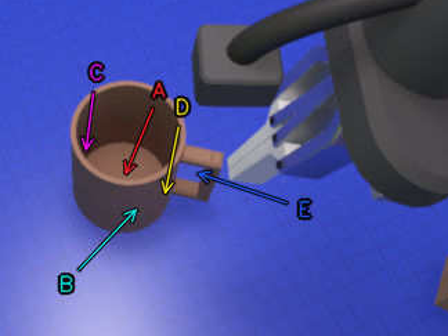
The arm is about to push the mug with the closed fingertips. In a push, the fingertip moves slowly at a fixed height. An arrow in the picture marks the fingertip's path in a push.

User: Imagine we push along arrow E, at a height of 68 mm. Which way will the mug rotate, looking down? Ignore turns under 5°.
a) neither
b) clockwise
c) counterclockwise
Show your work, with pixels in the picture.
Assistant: The push goes from (286, 202) to (198, 173).
In the picture, it goes mostly left.
The center of mass is at (132, 165). Projected to the push's height, it's at (134, 151).
The push's line passes through the center of mass.
Pushing left, through the center of mass, slides it with almost no turn.
Answer: a
